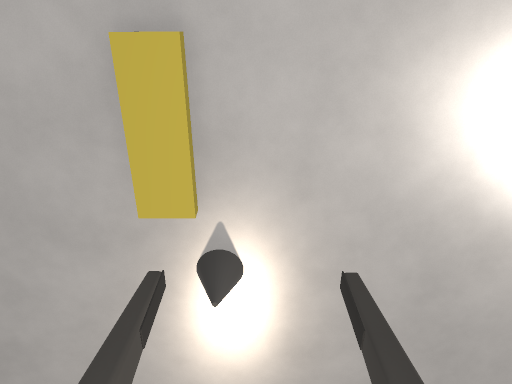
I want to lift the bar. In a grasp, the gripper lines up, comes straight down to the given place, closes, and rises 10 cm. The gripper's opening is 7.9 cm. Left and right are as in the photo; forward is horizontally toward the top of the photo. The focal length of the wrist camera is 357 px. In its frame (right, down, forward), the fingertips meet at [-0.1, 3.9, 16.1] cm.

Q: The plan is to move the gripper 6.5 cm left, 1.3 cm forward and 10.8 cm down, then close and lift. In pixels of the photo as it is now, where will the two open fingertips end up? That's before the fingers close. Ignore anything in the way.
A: [106, 166] and [217, 167]

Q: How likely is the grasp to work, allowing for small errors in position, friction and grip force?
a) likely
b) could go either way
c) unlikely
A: c
